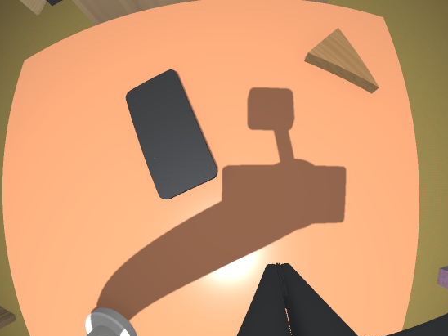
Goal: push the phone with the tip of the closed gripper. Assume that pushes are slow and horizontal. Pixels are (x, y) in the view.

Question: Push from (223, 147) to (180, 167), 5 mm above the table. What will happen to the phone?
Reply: It slides, and turns clockwise by about 25° (seen from above).

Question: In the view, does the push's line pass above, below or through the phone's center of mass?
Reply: Below it

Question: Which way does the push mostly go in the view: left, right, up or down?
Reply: left
